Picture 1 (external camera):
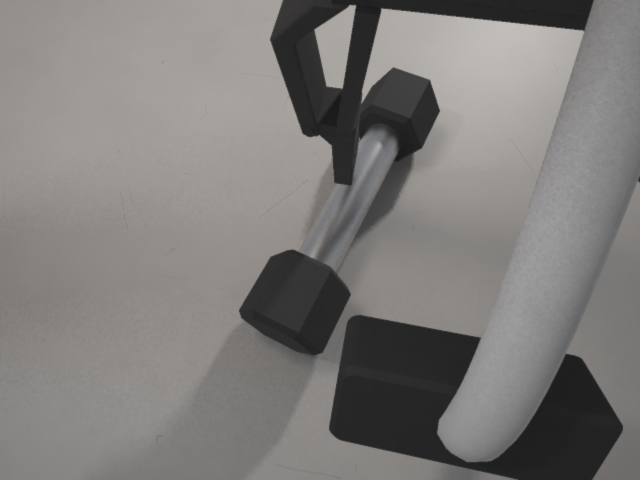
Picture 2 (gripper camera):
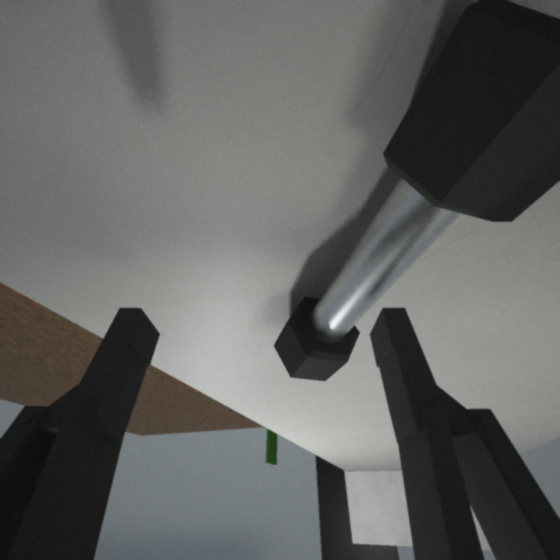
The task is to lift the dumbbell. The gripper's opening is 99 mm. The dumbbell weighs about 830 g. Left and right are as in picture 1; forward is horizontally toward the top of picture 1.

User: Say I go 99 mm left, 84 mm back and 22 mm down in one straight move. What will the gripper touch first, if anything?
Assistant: Nothing
